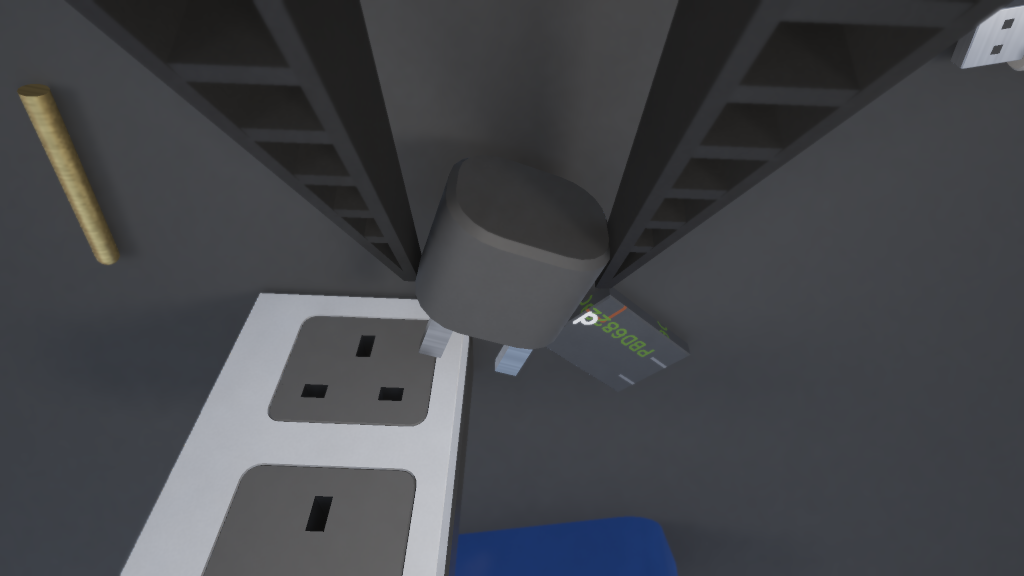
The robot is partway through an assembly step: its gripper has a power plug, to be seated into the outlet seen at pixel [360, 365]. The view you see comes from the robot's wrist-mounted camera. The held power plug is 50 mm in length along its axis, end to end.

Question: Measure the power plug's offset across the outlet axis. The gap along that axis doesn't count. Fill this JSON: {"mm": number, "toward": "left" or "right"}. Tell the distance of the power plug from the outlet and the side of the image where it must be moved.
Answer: {"mm": 33, "toward": "left"}

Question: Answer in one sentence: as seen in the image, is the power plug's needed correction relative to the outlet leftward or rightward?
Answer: Its needed correction is leftward.

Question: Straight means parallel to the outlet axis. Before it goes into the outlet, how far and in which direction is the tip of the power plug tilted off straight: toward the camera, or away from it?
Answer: 5° away from the camera

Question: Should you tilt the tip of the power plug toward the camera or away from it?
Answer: toward

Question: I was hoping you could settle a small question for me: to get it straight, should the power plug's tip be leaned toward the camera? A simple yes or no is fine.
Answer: Yes

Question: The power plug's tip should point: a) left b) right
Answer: b
